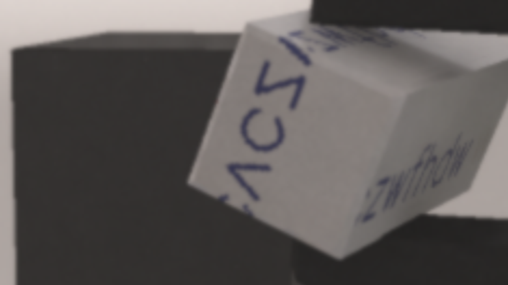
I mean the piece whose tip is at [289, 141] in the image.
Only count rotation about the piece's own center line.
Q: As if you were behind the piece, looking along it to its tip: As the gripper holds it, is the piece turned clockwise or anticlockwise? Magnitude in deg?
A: 17° anticlockwise
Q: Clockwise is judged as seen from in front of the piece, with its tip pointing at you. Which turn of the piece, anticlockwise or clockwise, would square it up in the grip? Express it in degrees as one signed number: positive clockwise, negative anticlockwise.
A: -17
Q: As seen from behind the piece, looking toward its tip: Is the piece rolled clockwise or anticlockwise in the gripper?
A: anticlockwise
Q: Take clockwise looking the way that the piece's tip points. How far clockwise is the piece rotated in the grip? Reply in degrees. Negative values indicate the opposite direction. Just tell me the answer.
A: -17
